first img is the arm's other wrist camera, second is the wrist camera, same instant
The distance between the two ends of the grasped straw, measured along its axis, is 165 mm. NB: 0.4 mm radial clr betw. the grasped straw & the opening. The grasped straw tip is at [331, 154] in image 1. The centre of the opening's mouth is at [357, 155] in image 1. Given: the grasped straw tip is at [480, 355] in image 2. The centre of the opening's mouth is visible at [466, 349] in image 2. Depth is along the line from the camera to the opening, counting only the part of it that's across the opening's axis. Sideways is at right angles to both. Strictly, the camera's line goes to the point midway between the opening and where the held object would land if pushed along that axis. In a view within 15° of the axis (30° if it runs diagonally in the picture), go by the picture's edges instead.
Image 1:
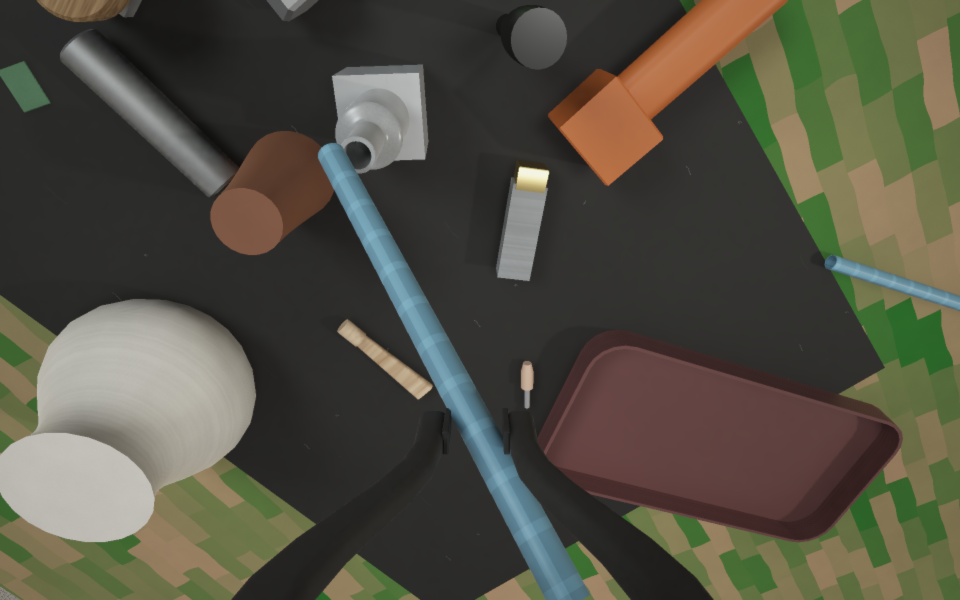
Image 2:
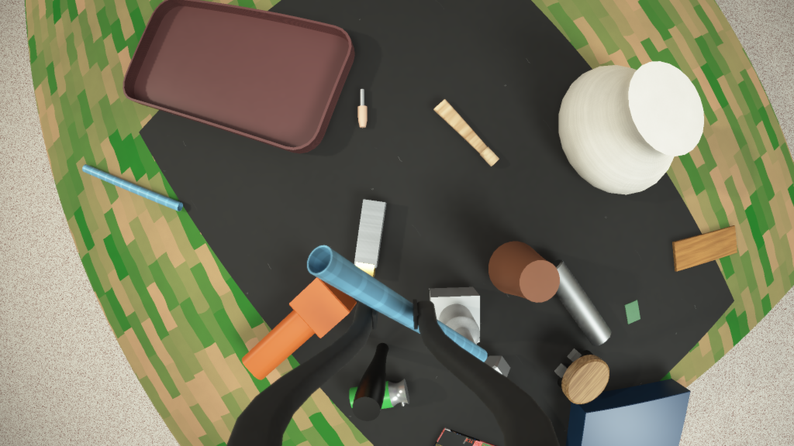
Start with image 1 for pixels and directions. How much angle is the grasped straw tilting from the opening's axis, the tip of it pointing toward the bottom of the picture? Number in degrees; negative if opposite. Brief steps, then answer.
Tip at [331, 154]
50 mm back along its center line: [383, 252]
If it were straight, that would be at [298, 194]
The difference has a component of 72.2 px toward the bottom of the picture
At about 3.13 px/mm, that's 72.2 / 3.13 = 23.1 mm
Its rear end leans asin(23.1 / 50) = 28° that way, so its tip points toward the top of the picture
Final answer: -28
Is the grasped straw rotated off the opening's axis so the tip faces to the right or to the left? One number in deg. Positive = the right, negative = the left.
-25
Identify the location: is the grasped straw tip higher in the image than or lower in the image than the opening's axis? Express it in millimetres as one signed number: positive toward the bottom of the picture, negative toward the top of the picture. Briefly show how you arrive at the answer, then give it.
Tip at [331, 154], opening at [357, 155]
Gap along the axis ≈ 6.5 mm
Pushed straight in, it lands at [334, 150]
Its miss has a component of 5.7 px toward the top of the picture
Scale that way ≈ 2.7 px/mm
Offset = 5.7 / 2.7 = 2.1 mm
Final answer: -2.1
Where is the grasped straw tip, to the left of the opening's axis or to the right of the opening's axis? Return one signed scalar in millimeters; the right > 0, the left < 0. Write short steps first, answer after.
Tip at [331, 154], opening at [357, 155]
Gap along the axis ≈ 6.5 mm
Pushed straight in, it lands at [334, 150]
Its miss has a component of 22.3 px to the left
Scale that way ≈ 2.69 px/mm
Offset = 22.3 / 2.69 = 8.3 mm
Final answer: -8.3
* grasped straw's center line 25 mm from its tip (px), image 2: [468, 349]
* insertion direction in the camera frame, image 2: [0.04, -0.02, 1.00]
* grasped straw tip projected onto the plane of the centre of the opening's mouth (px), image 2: [478, 352]
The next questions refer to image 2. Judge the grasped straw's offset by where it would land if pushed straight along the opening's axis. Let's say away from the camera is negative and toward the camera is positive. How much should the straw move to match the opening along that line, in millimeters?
+5.2 mm
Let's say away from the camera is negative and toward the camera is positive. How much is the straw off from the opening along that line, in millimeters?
-5.2 mm
